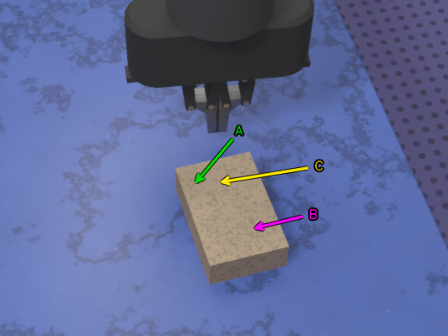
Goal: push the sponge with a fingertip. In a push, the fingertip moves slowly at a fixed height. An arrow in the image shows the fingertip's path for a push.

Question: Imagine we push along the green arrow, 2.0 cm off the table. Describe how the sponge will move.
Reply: It slides, and turns counterclockwise by about 15° (seen from above).
